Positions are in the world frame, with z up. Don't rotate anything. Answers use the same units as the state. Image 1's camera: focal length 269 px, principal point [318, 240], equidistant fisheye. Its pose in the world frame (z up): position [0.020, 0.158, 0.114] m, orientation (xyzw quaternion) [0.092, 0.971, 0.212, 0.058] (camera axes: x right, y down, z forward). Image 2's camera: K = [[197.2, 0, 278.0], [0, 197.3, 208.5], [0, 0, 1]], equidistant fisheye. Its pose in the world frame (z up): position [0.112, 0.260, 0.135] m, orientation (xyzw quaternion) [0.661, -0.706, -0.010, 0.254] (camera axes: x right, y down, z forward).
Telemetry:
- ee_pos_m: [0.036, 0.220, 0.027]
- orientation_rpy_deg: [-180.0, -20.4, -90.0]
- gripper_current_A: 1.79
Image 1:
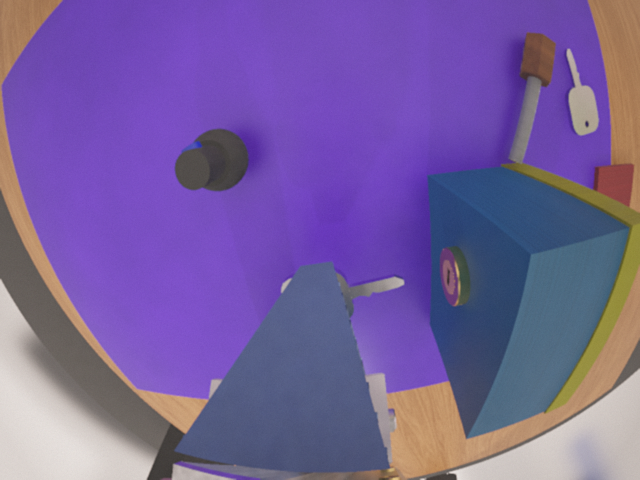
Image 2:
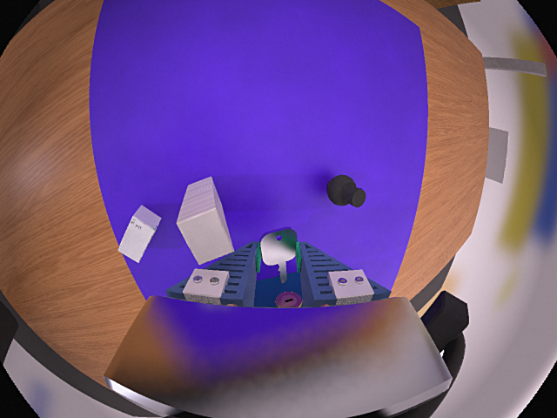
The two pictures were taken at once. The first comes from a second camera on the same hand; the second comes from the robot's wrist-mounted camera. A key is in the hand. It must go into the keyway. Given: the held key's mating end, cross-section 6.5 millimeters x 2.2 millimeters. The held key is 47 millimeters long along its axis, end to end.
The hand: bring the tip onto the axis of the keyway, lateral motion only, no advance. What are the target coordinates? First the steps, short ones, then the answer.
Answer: Now at [0.036, 0.220, 0.027]
Move by [0.000, -0.003, 0.007]
x: 0.036 + 0.000 = 0.036
y: 0.220 - 0.003 = 0.217
z: 0.027 + 0.007 = 0.034
Final answer: [0.036, 0.217, 0.034]
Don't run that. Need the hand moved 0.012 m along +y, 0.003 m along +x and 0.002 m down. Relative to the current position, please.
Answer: [0.003, 0.012, -0.002]
